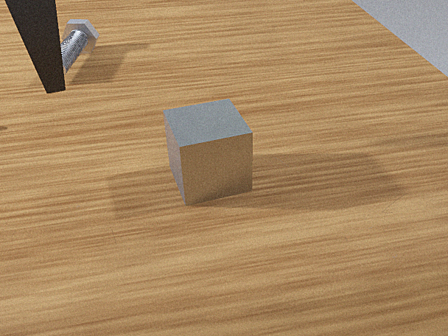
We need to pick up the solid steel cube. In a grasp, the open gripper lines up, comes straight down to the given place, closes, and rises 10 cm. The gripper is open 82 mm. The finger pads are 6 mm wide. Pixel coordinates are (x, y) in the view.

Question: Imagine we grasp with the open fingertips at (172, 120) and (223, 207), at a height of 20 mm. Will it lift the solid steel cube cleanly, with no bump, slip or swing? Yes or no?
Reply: Yes
